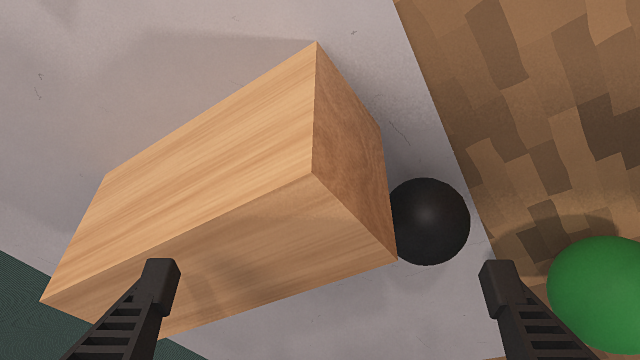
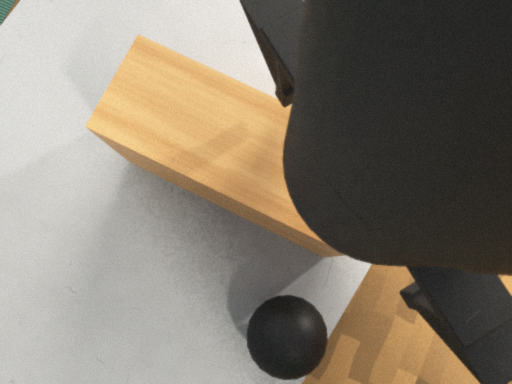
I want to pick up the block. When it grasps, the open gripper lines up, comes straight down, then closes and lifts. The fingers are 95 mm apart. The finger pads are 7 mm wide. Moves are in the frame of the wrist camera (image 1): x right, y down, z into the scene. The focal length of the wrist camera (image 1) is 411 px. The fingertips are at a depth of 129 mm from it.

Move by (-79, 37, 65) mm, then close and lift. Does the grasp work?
No
